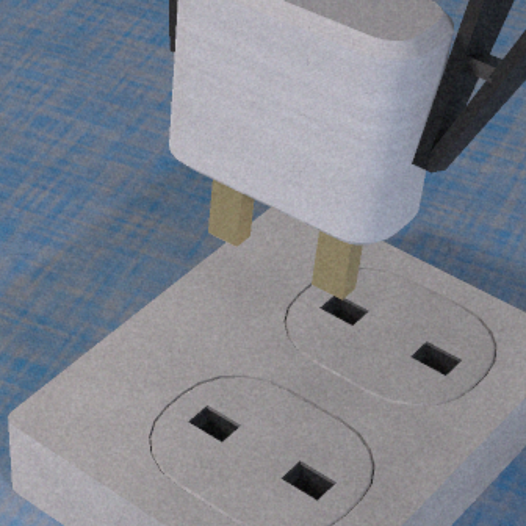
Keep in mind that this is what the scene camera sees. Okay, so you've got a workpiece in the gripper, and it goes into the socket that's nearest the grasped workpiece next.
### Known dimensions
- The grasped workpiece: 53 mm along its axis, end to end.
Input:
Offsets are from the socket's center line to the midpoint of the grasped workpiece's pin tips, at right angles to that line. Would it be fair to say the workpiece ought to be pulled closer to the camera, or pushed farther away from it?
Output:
pulled

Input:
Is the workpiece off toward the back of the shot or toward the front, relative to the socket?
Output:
Toward the back

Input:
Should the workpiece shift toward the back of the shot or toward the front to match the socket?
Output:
Toward the front

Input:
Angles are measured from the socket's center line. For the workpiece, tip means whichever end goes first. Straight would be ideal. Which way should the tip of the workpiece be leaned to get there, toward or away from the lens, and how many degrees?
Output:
Away from the lens, 2°

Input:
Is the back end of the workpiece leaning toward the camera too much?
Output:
No
